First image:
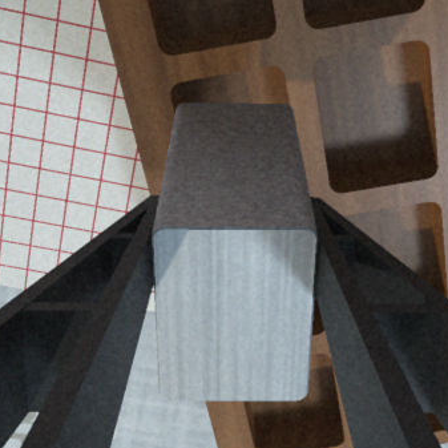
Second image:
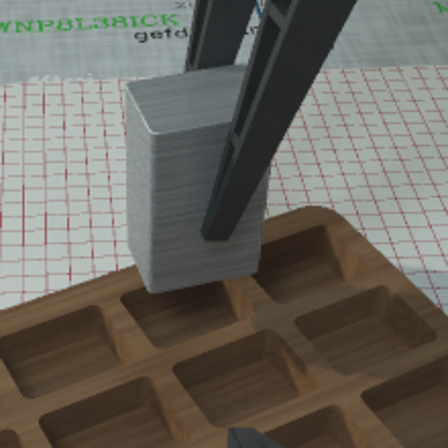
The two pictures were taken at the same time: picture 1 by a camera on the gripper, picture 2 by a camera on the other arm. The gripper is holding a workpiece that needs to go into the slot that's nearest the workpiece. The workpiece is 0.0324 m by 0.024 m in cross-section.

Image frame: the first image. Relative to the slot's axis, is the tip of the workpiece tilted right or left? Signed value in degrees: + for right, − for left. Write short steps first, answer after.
Tip at (234, 174)
50 mm back along its center line: (234, 317)
If it were straight, that would be at (234, 316)
The difference has a component of 0.7 px left
At about 6.55 px/mm, that's 0.7 / 6.55 = 0.1 mm
Its back end leans asin(0.1 / 50) = 0° that way
Final answer: 0
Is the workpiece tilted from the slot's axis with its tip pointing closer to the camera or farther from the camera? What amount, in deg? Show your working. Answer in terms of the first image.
If it were straight, the workpiece would be seen about 26° from end-on
It's seen about 26° from end-on
Its back end leans 26 - 26 = 0°
Final answer: 0 degrees
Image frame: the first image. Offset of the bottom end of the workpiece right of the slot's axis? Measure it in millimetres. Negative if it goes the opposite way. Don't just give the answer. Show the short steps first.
Tip at (234, 174), slot at (239, 144)
Gap along the axis ≈ 17.5 mm
Pushed straight in, it lands at (234, 142)
Its miss has a component of 5.2 px left
Scale that way ≈ 4.29 px/mm
Offset = 5.2 / 4.29 = 1.2 mm
Final answer: -1.2
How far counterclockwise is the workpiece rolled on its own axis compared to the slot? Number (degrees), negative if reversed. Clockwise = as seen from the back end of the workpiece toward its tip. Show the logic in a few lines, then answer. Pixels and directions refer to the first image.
Across its tip, its midline runs from (177, 174) to (290, 174)
Matched to the slot, that would run from (178, 183) to (290, 165)
So it's rolled about 11° clockwise
Final answer: -11
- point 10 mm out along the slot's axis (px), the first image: (239, 162)
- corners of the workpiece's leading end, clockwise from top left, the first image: (175, 102), (293, 103), (287, 240), (179, 239)
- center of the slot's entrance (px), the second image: (188, 304)
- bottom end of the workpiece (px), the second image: (191, 256)
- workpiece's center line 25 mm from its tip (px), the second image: (195, 184)
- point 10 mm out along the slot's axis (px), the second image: (189, 279)
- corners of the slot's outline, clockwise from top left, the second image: (116, 296), (215, 261), (260, 313), (157, 352)
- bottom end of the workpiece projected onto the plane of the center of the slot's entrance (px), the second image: (188, 301)
